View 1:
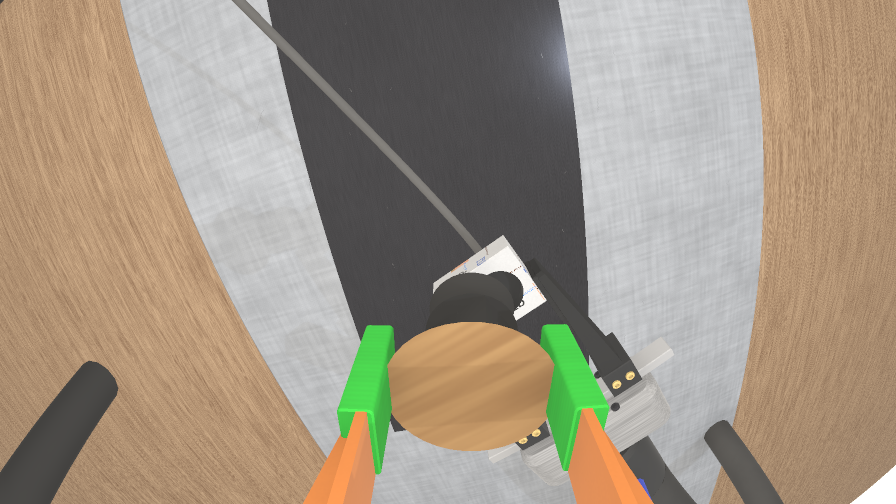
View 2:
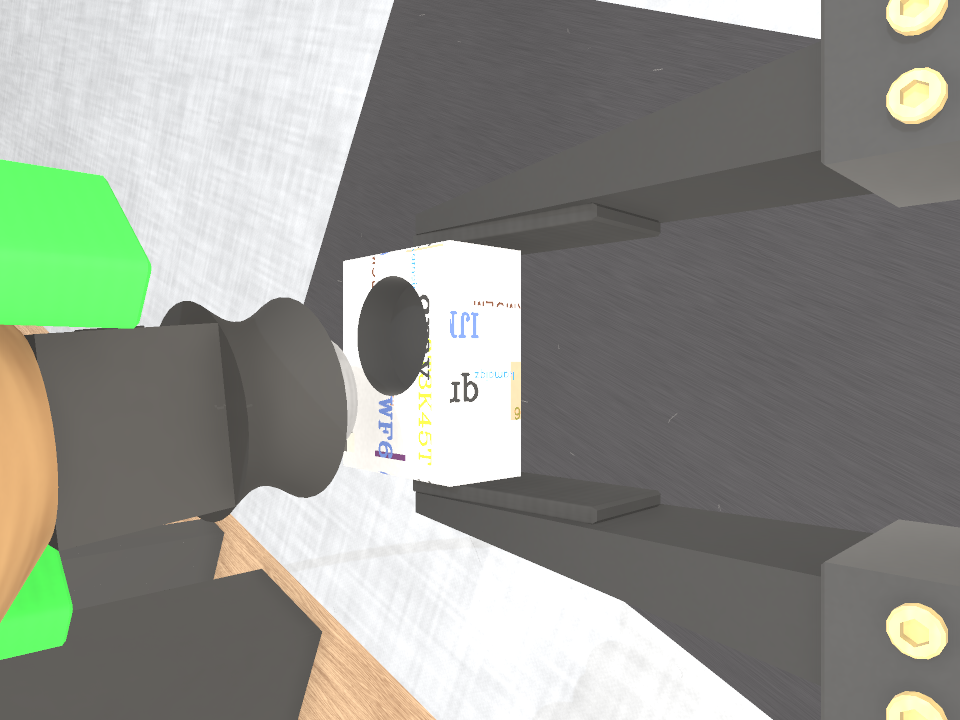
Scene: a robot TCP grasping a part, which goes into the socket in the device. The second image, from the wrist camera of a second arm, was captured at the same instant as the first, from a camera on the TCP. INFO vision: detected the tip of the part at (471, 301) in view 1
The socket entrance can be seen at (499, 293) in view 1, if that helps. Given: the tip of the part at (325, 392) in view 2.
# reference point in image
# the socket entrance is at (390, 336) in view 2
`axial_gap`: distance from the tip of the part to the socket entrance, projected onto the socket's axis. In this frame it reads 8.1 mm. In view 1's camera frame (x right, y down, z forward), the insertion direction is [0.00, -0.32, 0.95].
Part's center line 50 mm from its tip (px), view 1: (471, 385)
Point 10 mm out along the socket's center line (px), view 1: (502, 303)
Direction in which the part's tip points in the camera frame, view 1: [0.05, -0.40, 0.91]
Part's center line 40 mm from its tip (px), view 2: (62, 431)
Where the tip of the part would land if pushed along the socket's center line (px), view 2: (365, 391)
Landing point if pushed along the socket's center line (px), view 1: (470, 293)
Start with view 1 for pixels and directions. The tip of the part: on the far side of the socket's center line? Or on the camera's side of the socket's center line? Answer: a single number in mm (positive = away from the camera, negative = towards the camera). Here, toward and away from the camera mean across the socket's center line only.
-3
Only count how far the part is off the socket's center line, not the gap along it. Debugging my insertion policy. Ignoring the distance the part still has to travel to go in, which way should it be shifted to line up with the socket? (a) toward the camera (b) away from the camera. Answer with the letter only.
b
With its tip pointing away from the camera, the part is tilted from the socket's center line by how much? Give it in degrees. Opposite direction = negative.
-4.8
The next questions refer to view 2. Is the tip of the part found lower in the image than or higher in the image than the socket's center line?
Lower
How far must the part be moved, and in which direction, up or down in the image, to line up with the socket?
10 mm up
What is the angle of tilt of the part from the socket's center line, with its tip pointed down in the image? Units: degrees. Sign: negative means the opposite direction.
-5.6
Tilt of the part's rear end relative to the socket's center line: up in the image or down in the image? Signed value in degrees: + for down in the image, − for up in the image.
+5.6
